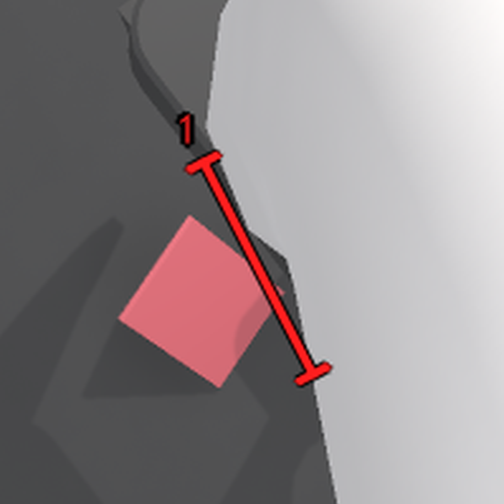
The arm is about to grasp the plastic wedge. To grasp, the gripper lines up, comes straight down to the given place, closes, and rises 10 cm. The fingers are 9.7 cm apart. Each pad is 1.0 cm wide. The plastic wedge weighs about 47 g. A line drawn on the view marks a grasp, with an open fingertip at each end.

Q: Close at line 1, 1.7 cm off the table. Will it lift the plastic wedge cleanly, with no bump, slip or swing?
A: No
